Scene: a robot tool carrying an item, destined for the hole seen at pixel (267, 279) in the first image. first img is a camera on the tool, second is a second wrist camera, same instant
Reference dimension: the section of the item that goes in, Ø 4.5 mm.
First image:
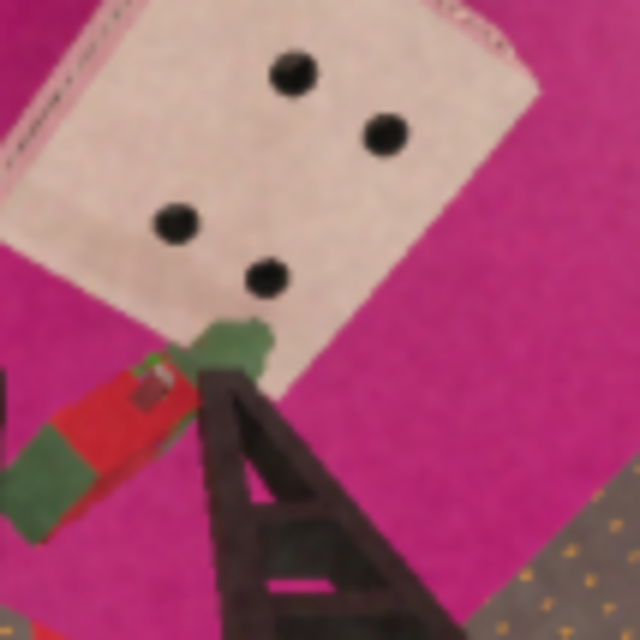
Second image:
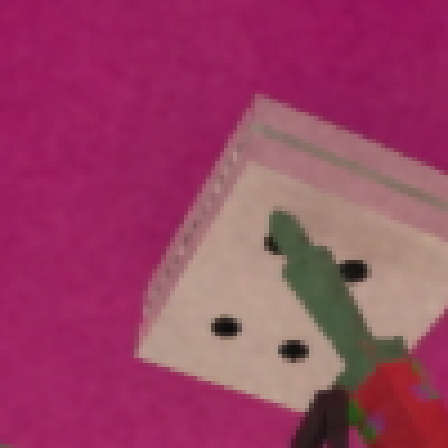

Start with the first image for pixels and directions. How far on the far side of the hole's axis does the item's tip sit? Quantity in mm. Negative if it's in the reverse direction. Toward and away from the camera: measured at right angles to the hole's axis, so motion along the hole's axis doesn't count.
6

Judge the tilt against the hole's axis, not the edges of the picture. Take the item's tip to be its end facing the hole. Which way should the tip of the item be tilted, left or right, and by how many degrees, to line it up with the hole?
Left, 22 degrees

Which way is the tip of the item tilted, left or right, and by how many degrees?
Right, 22 degrees

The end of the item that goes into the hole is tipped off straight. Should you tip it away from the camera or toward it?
toward

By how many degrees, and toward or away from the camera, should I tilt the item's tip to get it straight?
24 degrees, toward the camera.
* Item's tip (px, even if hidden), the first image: (262, 332)
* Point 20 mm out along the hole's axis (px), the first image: (290, 383)
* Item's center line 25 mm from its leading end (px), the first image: (176, 393)
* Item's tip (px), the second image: (275, 213)
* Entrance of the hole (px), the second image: (281, 243)
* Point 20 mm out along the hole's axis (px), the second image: (274, 340)
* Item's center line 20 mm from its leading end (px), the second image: (339, 318)
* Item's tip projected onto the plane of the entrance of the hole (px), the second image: (276, 210)
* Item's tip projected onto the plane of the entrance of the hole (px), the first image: (262, 329)
